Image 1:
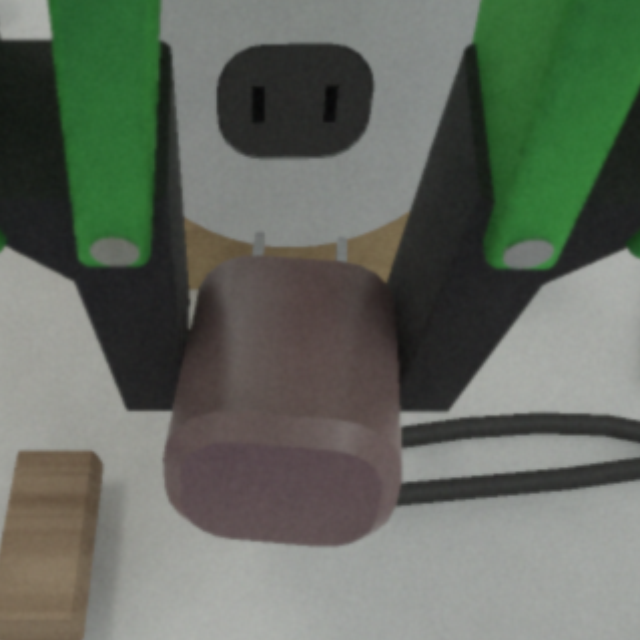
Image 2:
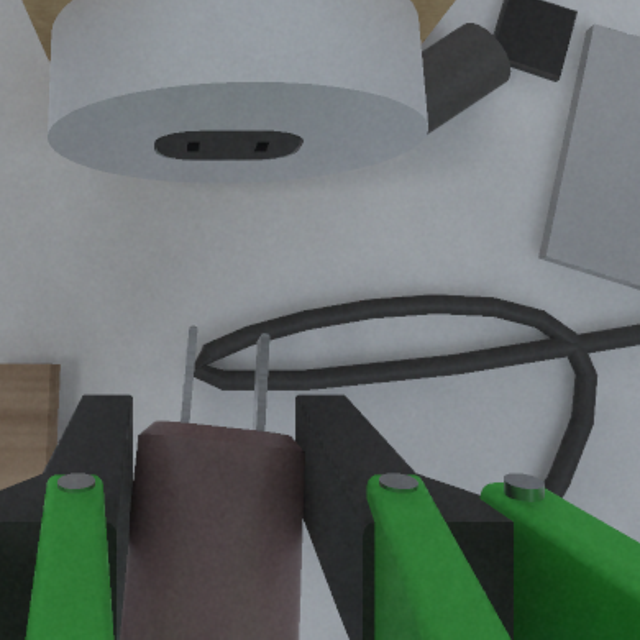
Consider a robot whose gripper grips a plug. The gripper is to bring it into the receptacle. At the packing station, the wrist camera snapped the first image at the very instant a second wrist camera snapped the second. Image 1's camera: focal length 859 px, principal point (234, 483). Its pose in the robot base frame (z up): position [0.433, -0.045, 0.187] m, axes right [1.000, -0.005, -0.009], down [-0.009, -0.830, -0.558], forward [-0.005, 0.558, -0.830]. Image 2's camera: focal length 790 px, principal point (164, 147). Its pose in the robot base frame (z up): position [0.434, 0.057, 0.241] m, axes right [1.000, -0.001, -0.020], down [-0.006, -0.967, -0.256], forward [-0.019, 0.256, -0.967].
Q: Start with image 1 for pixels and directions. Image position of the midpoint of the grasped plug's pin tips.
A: (300, 250)
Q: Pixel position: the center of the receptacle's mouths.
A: (294, 104)
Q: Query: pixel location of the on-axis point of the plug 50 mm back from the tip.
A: (280, 484)
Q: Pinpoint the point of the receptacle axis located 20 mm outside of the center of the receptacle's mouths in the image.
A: (299, 176)
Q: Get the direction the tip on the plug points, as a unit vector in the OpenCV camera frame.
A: [0.10, -0.73, 0.67]
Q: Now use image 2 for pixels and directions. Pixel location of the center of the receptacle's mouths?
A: (227, 146)
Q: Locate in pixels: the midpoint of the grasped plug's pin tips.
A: (228, 332)
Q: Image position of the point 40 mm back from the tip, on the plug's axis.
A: (210, 584)
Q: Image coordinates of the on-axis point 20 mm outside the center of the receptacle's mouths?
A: (230, 254)
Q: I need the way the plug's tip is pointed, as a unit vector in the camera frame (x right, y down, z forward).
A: [0.10, -0.91, 0.39]
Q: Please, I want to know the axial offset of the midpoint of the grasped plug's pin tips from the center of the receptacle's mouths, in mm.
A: 33.5 mm
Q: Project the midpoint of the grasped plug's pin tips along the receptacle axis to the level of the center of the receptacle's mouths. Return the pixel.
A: (224, 151)
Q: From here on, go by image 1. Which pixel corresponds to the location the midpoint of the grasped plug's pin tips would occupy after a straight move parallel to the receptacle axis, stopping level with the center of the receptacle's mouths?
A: (291, 123)
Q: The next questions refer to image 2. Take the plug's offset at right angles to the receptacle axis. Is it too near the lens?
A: No
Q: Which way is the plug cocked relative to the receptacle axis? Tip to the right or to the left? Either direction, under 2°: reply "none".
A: Right
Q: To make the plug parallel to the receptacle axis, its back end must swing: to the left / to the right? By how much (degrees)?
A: Right, 5°
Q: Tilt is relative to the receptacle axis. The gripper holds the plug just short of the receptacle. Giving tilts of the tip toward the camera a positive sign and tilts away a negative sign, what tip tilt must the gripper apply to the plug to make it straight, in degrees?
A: +9°
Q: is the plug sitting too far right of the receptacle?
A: no
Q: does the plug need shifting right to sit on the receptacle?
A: yes
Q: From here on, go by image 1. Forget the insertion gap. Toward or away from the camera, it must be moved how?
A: Toward the camera
